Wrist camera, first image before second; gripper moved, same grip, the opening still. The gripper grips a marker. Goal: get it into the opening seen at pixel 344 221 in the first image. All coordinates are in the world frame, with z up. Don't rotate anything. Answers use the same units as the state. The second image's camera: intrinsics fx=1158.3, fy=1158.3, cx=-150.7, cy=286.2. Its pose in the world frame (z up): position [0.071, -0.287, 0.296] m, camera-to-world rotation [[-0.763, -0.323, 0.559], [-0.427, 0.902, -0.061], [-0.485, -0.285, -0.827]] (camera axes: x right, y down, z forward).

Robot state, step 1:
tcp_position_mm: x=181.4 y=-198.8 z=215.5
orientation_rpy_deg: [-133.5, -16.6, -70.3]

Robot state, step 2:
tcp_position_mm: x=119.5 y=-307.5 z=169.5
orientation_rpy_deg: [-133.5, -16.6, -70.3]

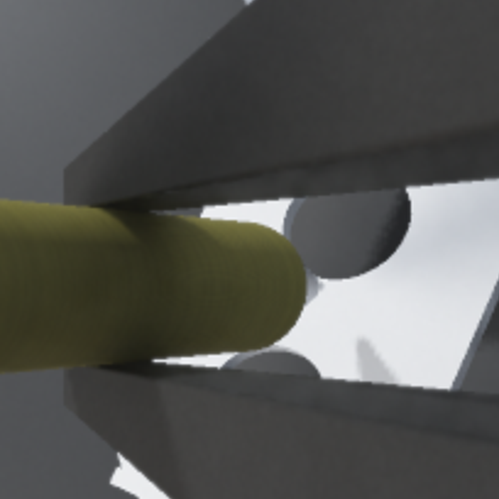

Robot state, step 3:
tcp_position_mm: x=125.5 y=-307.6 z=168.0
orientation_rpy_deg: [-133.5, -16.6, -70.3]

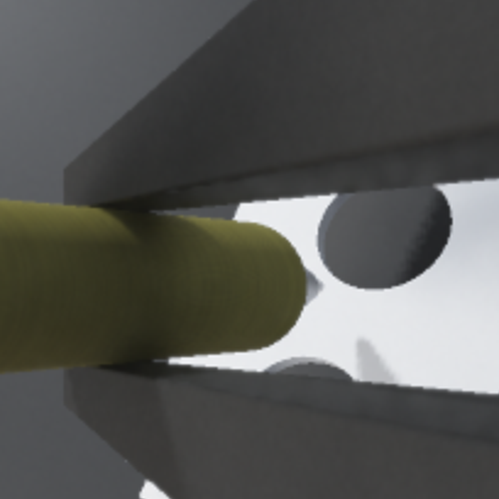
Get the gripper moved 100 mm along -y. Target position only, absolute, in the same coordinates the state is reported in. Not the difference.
x=125.5 y=-407.6 z=168.0
